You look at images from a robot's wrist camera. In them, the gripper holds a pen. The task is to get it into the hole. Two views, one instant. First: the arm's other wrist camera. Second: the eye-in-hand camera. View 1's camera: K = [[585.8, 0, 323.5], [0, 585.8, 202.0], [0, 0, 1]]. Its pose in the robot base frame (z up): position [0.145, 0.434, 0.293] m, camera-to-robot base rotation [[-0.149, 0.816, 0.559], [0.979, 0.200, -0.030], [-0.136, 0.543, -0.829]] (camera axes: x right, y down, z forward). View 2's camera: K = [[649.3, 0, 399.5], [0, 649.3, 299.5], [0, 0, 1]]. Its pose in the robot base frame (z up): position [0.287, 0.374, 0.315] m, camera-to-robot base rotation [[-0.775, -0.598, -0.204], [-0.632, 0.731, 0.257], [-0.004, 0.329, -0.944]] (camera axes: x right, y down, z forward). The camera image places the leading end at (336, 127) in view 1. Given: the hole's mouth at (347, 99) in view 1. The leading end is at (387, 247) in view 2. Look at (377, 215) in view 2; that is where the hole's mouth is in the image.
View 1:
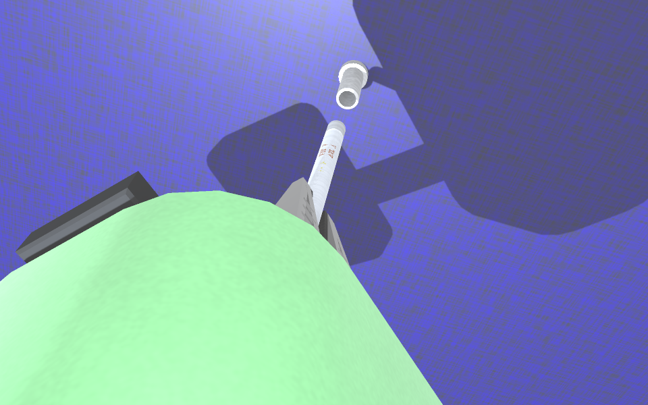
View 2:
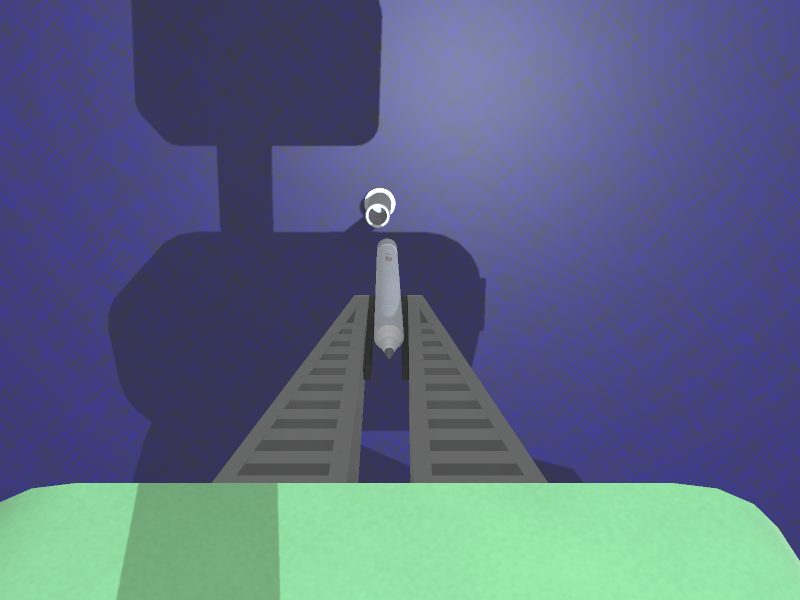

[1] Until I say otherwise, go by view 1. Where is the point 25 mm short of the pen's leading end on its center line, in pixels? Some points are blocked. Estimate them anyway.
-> (328, 155)
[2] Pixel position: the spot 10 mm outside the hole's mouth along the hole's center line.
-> (345, 107)
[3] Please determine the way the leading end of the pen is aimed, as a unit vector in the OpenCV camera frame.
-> [0.15, -0.52, 0.84]
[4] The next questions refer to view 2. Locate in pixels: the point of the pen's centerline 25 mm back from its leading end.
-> (387, 266)
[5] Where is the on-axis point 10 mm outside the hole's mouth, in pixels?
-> (376, 220)
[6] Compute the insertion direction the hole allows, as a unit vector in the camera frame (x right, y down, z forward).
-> [0.00, -0.33, 0.94]
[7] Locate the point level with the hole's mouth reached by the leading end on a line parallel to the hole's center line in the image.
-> (389, 222)
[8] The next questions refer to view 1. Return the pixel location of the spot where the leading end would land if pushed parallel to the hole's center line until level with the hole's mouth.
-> (347, 87)
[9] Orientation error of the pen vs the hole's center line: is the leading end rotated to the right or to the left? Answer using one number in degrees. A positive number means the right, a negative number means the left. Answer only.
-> 1
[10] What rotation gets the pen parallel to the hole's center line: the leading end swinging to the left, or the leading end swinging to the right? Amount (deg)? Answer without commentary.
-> 1 degree left
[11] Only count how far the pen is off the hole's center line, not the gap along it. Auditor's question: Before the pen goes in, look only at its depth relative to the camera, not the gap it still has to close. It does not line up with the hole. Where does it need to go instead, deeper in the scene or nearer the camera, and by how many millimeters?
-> Deeper in the scene, 5.8 mm
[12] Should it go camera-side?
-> No.
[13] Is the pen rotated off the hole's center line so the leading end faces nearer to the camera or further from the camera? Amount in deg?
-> 1 degree further
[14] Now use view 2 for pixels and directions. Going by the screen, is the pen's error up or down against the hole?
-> The error is down on the screen.
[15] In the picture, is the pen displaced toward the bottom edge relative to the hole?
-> Yes
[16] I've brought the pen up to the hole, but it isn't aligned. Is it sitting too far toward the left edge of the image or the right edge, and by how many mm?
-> The right edge, 5.1 mm
